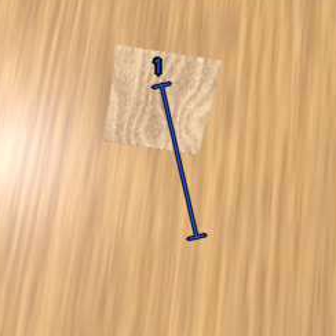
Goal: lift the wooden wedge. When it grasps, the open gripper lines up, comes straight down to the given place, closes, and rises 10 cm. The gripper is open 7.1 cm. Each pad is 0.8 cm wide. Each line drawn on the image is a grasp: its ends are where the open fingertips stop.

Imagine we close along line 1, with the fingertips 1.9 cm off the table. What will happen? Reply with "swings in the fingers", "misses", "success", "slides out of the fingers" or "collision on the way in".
collision on the way in
